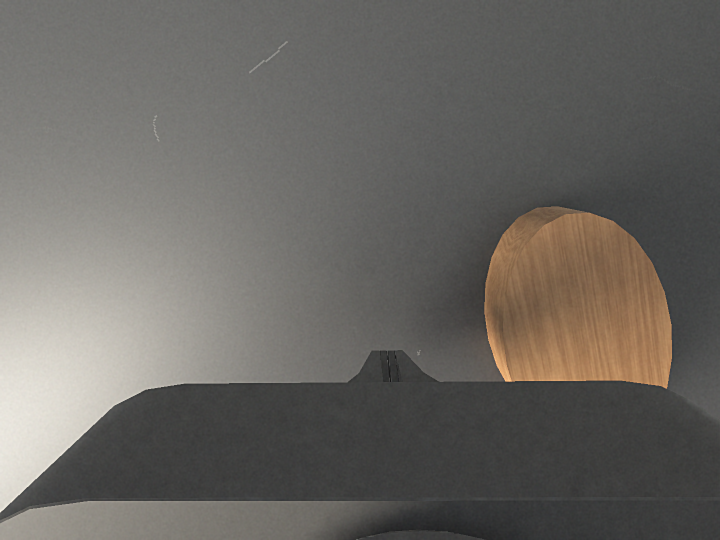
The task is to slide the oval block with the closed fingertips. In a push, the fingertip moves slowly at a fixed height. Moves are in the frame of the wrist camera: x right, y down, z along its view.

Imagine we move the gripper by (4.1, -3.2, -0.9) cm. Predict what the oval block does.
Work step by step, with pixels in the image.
The push goes from (387, 370) to (527, 270).
In the image, it goes mostly right.
The center of mass is at (571, 332). Projected to the push's height, it's at (578, 338).
The push's line passes above the center of mass.
Pushing right, above the center of mass, turns it clockwise.
Answer: It slides, and turns clockwise by about 20° (seen from above).

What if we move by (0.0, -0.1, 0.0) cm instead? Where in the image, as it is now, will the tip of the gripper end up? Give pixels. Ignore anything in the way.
(387, 368)

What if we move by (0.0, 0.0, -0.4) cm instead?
(387, 373)
